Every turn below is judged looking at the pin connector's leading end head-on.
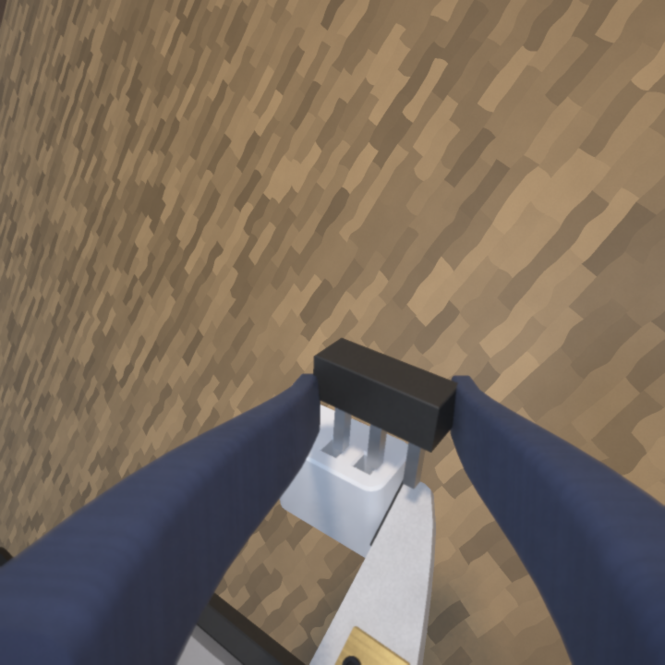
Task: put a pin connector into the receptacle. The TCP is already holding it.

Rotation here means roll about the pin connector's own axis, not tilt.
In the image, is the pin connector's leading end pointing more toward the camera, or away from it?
Away
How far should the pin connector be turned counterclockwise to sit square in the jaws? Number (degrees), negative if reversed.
-30
